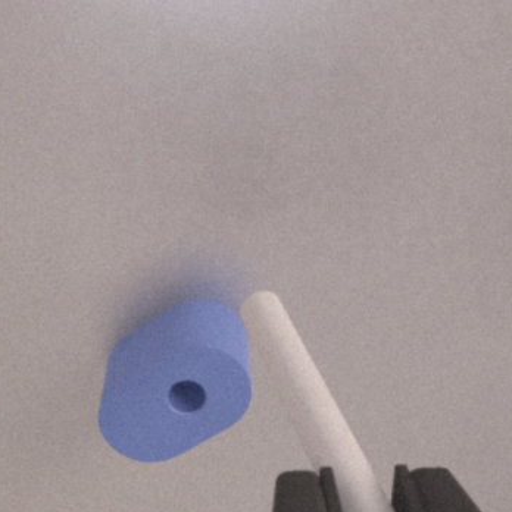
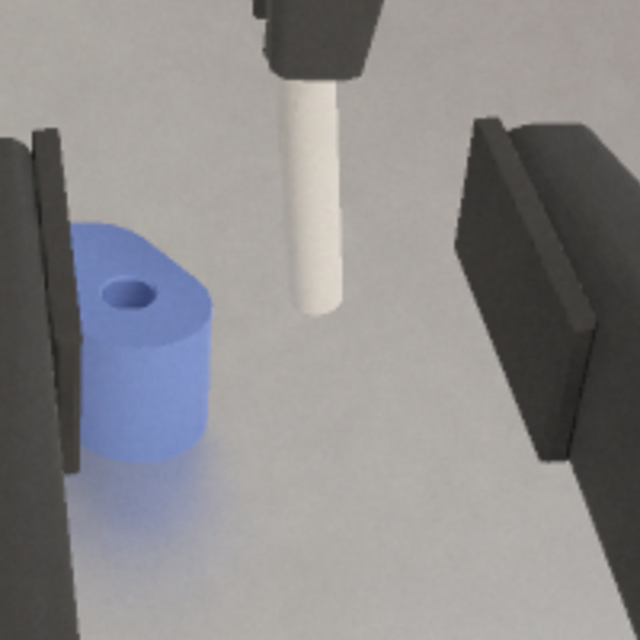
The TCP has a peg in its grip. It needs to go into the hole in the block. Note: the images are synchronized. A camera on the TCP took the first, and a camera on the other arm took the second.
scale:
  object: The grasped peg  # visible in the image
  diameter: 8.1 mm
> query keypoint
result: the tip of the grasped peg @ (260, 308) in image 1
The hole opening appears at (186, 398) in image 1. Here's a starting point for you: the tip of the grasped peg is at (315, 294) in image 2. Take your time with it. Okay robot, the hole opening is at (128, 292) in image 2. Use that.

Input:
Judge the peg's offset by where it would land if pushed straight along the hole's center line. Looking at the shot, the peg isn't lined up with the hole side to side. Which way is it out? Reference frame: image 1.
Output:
Right
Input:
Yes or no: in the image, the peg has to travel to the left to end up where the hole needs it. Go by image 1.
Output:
Yes
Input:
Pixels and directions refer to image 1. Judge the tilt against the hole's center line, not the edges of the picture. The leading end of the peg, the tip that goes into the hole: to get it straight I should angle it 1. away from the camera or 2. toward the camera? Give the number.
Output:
1
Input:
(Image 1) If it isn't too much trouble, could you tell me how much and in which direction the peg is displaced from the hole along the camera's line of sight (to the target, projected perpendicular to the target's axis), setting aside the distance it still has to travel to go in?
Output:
27 mm toward the camera
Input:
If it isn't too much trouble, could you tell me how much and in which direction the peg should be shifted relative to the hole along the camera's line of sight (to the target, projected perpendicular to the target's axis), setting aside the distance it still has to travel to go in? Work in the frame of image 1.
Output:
27 mm away from the camera
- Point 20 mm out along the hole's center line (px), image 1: (185, 449)
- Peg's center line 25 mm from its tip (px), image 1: (299, 385)
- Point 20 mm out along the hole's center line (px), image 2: (130, 188)
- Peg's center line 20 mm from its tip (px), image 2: (311, 203)
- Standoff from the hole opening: 11 mm
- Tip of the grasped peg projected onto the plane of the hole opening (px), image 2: (310, 349)
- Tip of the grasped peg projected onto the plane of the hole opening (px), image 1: (257, 286)
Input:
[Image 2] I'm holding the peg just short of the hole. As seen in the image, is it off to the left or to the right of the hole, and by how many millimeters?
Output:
To the right, 29 mm
